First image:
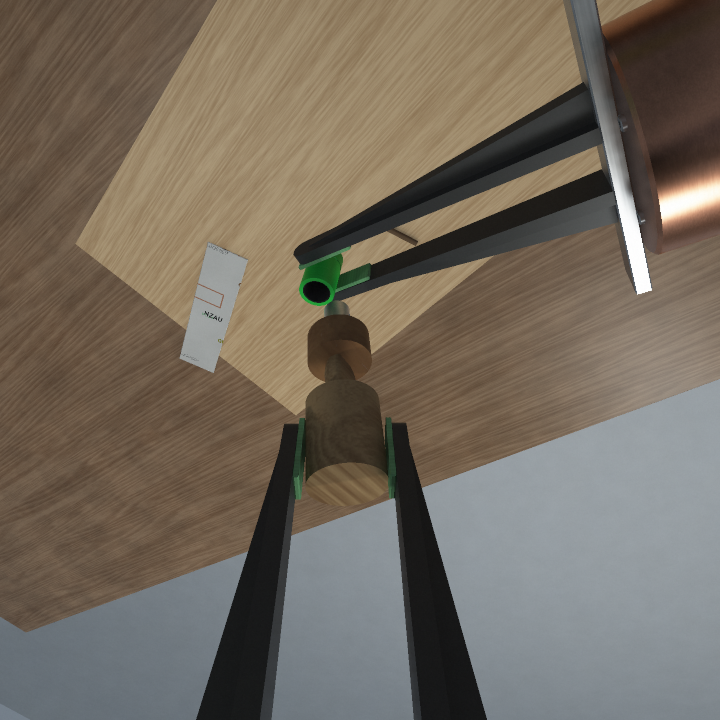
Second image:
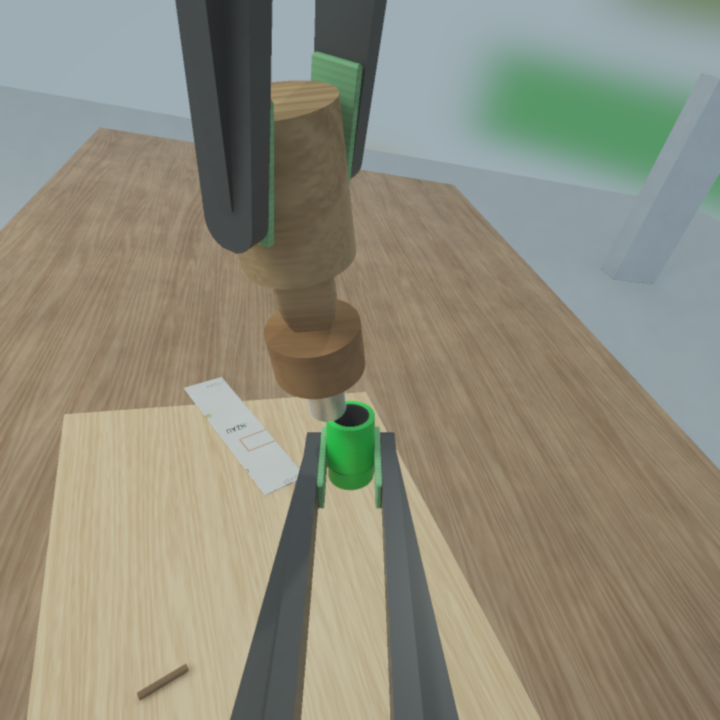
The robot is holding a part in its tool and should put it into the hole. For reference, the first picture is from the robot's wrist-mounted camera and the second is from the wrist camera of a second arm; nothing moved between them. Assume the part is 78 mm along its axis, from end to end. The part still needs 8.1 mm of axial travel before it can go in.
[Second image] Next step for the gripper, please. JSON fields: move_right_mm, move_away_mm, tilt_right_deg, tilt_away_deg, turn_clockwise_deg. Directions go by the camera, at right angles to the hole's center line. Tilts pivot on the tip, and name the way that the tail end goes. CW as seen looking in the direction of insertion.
{"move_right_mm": 6.2, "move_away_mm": 7.5, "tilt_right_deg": 6, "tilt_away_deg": 10, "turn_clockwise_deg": 0}
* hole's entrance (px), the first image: (316, 292)
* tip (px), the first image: (336, 309)
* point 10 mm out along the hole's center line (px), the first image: (311, 308)
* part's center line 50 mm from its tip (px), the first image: (342, 409)
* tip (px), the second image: (328, 408)
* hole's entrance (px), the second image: (350, 414)
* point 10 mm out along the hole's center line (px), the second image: (349, 386)
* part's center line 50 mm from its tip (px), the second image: (296, 246)
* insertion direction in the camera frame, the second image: [0.00, 0.86, 0.52]
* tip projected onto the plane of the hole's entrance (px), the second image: (329, 431)
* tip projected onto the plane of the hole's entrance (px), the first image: (339, 296)
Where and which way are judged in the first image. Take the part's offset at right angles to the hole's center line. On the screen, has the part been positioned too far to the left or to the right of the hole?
It has been positioned too far to the right.
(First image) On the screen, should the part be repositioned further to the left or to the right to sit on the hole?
It should be repositioned further to the left.
